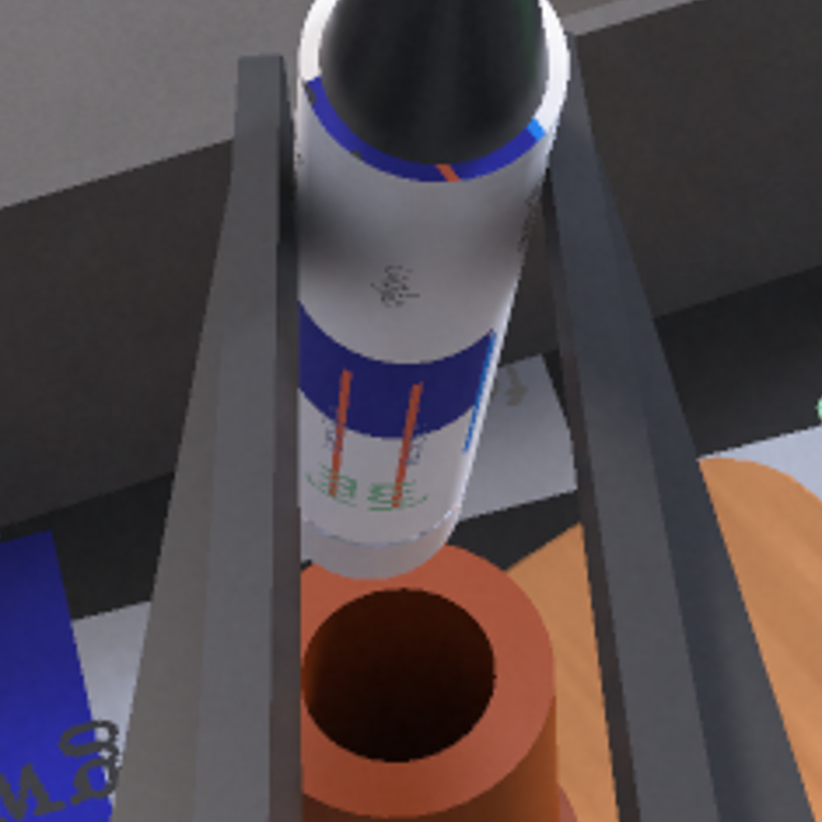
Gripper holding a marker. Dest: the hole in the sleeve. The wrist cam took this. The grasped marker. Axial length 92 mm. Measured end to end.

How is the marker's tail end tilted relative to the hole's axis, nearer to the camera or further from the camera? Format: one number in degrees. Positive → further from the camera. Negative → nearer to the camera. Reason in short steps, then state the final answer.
If it were straight, the marker would be seen about 33° from end-on
It's seen about 18° from end-on
Its tail end leans 33 - 18 = 15° nearer to the camera, so its leading end points further from the camera
So: -15
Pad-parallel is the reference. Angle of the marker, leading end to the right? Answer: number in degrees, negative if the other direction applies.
-6
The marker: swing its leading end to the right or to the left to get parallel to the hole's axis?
Right
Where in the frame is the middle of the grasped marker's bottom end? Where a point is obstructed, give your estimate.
[368, 493]
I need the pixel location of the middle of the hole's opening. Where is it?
[398, 673]
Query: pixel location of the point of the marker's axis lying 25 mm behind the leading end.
[387, 366]
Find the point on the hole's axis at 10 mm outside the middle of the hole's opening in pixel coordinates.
[389, 608]
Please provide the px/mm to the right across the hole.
13.0
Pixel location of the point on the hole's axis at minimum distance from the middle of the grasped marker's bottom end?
[375, 493]
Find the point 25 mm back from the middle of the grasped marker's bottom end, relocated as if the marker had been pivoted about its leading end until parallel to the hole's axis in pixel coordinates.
[340, 280]
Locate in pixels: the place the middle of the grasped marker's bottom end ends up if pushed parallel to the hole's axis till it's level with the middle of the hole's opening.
[391, 673]
